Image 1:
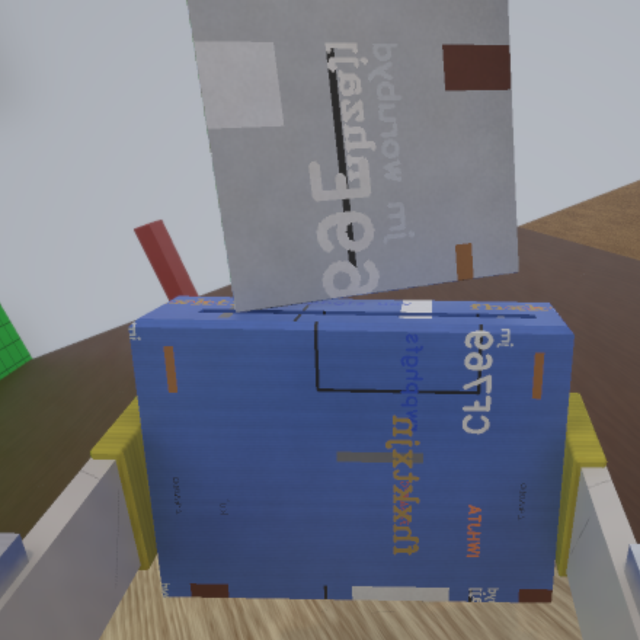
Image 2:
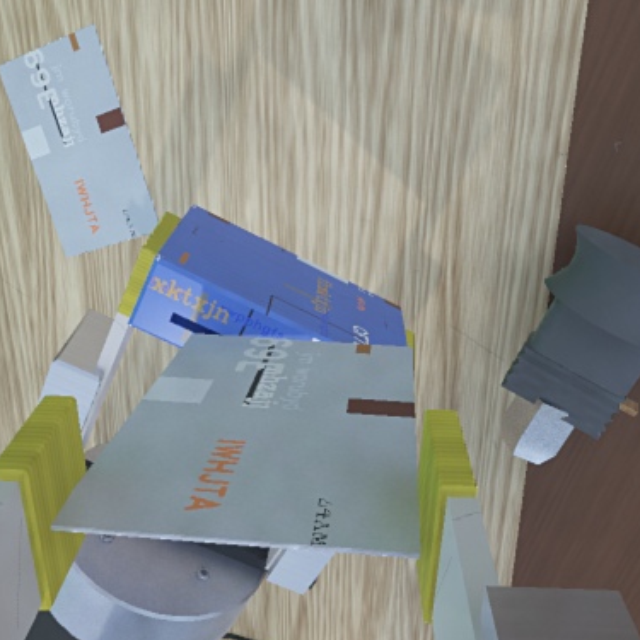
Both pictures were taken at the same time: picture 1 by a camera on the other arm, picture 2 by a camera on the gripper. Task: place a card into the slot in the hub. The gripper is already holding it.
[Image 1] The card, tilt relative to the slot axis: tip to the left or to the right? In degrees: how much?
5° right

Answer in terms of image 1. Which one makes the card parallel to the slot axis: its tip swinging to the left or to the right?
left

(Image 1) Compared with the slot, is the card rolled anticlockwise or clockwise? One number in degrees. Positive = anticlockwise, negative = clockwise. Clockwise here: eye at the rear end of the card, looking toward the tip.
25

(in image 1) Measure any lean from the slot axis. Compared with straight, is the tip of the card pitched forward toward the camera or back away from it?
The tip is pitched forward toward the camera.

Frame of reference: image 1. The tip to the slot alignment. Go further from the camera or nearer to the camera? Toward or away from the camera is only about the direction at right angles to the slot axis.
nearer

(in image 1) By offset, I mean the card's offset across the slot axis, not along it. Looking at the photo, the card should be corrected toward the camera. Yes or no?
Yes

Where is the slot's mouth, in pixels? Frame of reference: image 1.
(368, 313)

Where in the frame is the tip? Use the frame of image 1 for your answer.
(389, 290)

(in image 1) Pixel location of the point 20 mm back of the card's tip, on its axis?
(378, 175)

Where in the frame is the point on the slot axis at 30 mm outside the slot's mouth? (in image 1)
(365, 121)

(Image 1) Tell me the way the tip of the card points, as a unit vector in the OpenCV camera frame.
[0.07, 0.96, 0.27]

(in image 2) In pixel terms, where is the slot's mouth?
(274, 364)

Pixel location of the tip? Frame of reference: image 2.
(301, 341)

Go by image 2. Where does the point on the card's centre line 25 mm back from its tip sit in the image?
(288, 380)

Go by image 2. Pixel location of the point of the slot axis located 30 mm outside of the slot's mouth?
(263, 424)

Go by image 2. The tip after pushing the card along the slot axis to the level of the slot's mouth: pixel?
(302, 338)

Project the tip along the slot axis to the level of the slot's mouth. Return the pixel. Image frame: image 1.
(389, 301)

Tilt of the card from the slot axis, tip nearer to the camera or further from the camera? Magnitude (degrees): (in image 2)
4° further
